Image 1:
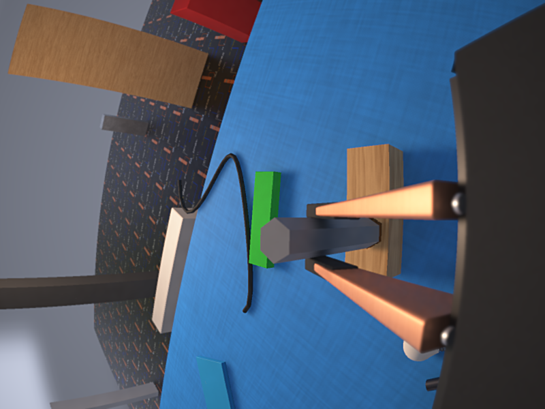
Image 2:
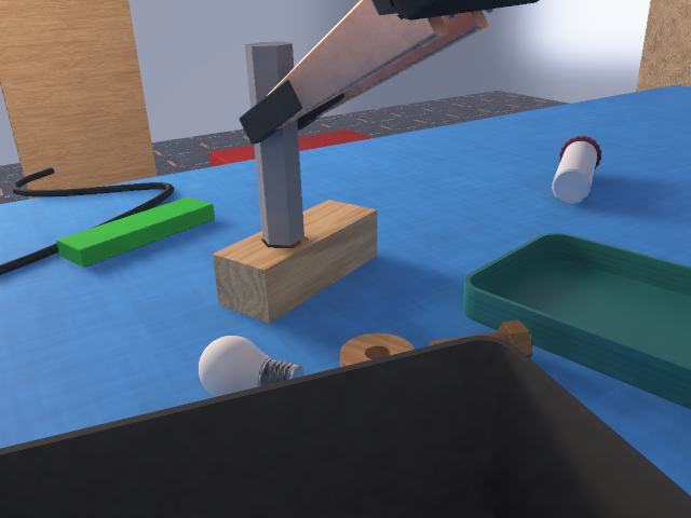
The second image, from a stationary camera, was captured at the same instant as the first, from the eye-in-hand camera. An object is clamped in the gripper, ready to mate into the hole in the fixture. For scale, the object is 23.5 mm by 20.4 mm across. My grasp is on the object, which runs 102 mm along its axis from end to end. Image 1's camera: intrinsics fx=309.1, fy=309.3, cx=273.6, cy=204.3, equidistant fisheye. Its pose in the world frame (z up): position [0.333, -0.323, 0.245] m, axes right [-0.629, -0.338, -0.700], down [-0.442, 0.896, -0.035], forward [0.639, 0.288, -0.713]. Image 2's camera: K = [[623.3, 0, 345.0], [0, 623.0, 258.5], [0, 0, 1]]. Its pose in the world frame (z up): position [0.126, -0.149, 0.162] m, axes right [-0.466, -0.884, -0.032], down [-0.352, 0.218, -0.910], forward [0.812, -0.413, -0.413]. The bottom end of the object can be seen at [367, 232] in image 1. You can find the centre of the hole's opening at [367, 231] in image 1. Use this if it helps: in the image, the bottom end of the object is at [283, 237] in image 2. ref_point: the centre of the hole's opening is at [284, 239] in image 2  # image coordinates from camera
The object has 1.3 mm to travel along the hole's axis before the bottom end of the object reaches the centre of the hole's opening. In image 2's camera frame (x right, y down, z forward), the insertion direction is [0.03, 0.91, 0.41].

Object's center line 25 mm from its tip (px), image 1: [350, 234]
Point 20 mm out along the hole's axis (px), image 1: [355, 232]
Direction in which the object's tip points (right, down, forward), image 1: [0.70, 0.03, 0.72]
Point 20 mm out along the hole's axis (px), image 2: [282, 205]
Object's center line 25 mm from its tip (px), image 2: [280, 194]
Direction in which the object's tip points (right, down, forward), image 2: [0.03, 0.91, 0.42]
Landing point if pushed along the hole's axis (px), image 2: [283, 239]
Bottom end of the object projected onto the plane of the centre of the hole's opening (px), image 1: [367, 232]
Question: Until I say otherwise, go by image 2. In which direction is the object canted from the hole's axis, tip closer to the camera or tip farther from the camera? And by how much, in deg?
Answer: 0°
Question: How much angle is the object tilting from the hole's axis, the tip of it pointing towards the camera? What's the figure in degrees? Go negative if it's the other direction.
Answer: 0
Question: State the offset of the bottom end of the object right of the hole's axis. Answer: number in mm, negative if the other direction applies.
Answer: -0.6
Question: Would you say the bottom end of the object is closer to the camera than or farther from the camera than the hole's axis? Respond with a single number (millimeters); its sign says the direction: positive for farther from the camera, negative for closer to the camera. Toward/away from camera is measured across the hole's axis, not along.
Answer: -0.6
